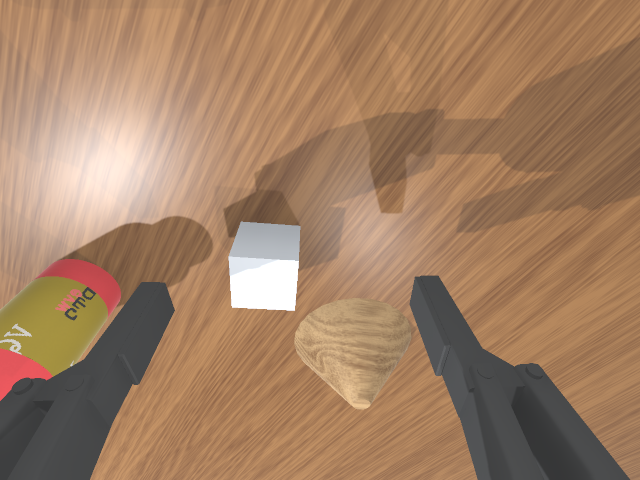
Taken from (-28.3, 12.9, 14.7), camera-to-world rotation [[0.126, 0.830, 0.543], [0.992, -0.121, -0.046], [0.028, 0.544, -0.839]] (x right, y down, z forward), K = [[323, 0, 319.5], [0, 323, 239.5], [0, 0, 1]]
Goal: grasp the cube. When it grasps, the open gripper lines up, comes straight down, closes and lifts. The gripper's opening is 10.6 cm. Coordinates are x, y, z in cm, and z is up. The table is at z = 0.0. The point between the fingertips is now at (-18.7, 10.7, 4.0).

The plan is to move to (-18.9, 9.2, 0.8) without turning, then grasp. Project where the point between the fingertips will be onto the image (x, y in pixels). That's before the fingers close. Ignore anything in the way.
(264, 252)

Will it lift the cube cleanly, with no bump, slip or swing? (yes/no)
yes

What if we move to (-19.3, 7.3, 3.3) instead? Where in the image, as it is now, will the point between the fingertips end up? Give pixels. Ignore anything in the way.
(216, 282)

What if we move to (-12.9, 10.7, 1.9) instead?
(310, 341)
